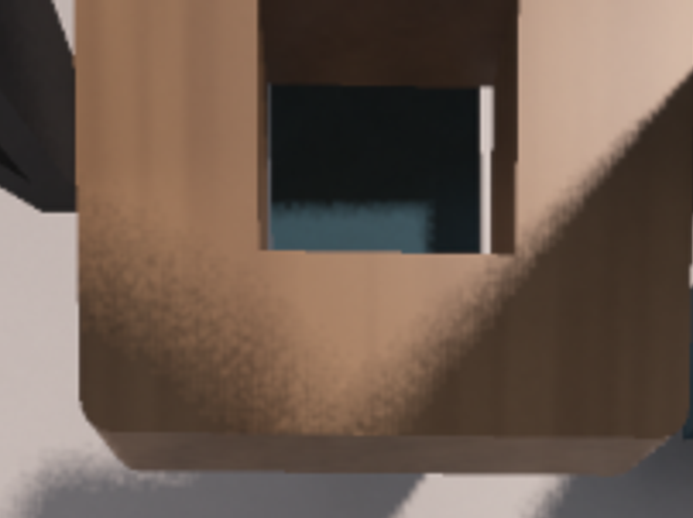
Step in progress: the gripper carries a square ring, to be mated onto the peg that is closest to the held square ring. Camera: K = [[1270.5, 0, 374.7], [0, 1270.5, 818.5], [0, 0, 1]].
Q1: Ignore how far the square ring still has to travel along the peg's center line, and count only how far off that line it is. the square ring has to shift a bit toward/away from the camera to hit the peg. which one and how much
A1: away, 4.0 mm

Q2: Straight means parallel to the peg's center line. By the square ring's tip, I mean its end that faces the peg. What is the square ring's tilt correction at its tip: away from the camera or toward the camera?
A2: The tip needs 2° toward the camera.

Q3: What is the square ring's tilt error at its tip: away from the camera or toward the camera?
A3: The tip is off by 2° away from the camera.

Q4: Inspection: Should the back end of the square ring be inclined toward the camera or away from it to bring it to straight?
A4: The back end should be inclined 2° away from the camera.

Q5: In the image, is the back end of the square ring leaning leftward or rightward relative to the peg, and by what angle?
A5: Rightward, 3°

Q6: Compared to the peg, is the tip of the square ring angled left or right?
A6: Left.
